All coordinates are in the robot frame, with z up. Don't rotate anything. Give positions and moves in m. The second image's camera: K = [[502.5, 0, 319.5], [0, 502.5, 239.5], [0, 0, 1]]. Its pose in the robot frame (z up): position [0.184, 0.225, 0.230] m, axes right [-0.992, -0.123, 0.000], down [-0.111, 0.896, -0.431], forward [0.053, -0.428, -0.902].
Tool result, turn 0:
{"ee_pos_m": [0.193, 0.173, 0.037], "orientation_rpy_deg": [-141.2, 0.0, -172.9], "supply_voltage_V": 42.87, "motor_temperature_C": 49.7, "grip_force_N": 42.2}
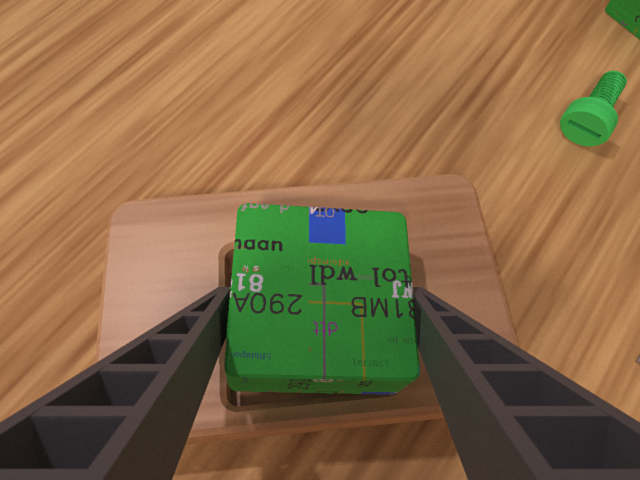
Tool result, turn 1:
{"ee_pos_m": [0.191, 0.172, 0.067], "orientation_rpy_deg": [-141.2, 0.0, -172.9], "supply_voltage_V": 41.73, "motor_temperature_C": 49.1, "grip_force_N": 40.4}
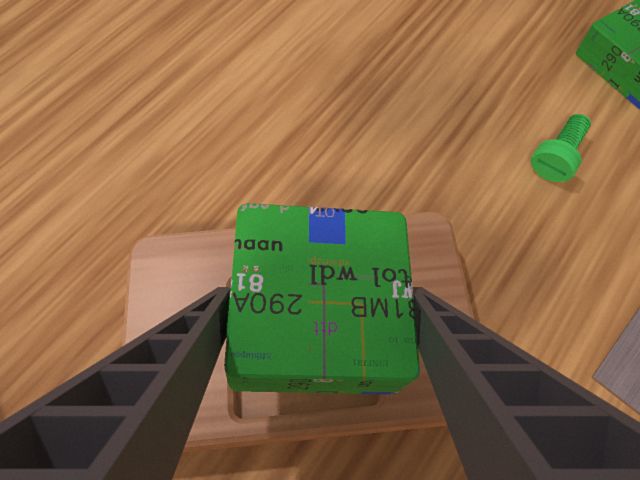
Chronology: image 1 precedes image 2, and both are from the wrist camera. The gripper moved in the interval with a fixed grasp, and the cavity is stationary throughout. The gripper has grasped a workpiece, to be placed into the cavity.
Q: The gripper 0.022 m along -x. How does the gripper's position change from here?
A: [-0.022, 0.000, 0.000]
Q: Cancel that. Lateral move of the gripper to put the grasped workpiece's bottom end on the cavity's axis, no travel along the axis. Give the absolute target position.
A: [0.197, 0.174, 0.067]
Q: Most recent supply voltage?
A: 41.73 V
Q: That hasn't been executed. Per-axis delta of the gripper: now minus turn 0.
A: [-0.002, -0.001, 0.030]
